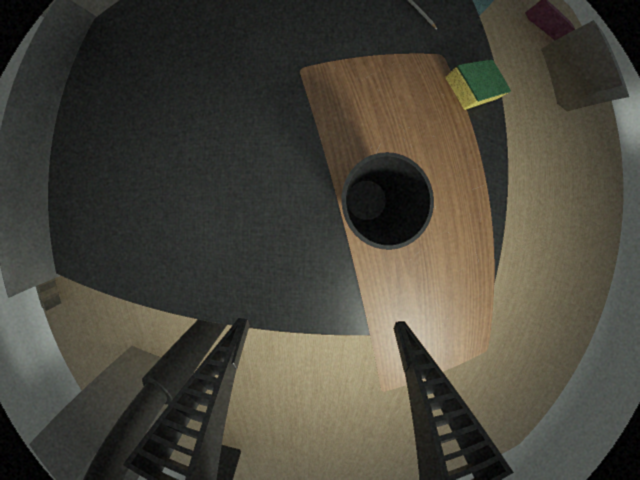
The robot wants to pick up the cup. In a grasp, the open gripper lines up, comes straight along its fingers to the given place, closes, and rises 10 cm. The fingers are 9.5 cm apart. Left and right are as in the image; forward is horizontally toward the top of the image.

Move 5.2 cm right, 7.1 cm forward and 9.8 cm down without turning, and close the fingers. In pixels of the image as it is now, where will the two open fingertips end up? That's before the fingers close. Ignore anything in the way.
(326, 205) and (417, 208)

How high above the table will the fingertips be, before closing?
4.9 cm

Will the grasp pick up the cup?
Yes.

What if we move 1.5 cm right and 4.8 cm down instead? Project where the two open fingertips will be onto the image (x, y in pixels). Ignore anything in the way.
(282, 294) and (394, 294)

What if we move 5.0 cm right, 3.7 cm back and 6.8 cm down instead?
(324, 320) and (416, 317)

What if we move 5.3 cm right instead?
(330, 325) and (460, 316)

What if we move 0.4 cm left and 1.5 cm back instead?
(246, 340) and (385, 343)

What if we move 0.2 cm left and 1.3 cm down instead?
(251, 312) and (385, 315)

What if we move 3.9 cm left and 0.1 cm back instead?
(199, 317) and (335, 328)

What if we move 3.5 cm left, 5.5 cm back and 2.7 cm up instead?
(206, 396) and (339, 412)

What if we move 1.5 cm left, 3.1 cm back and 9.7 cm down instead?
(265, 300) and (351, 302)
